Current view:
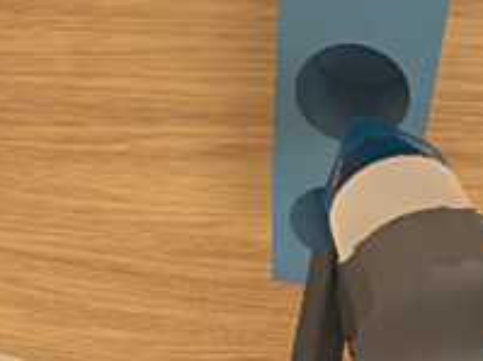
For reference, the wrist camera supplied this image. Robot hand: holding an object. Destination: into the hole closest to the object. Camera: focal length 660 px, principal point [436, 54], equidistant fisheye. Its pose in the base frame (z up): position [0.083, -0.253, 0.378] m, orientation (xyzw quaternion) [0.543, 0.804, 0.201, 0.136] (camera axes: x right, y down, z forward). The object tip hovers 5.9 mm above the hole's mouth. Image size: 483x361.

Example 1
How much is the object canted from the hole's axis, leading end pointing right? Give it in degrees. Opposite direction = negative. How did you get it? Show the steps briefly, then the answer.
Leading end at [361, 126]
50 mm back along its center line: [420, 265]
If it were straight, that would be at [337, 271]
The difference has a component of 80.2 px right
At about 5.19 px/mm, that's 80.2 / 5.19 = 15.5 mm
Its tail end leans asin(15.5 / 50) = 18° that way, so its leading end points left
Final answer: -18

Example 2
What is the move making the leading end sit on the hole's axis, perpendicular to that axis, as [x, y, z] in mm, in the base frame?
[-4.0, -4.5, 0.0]

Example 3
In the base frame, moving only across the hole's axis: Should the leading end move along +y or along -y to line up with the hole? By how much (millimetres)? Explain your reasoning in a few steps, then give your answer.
Move right ≈ -3.8 mm, along [-0.16, 0.99, 0.00]
Move farther from the camera ≈ -4.7 mm, along [0.99, 0.16, 0.00]
y: -3.8 × 0.99 + -4.7 × 0.16 = -4.5 mm
Final answer: 4.5 mm -y

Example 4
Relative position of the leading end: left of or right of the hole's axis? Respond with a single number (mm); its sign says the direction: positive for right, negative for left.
3.8

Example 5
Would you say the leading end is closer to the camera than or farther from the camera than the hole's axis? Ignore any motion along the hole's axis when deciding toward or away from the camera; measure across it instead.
farther

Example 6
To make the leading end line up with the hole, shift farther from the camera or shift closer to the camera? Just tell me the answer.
closer

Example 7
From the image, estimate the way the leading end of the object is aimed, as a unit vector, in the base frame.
[0.11, -0.30, -0.95]
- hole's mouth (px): [352, 95]
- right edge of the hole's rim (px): [409, 106]
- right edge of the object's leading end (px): [375, 126]
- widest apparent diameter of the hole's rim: 117 px
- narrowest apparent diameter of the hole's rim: 98 px
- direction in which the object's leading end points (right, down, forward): [-0.32, -0.45, 0.83]
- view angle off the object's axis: 36°
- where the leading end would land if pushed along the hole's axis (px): [363, 113]
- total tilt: 18°
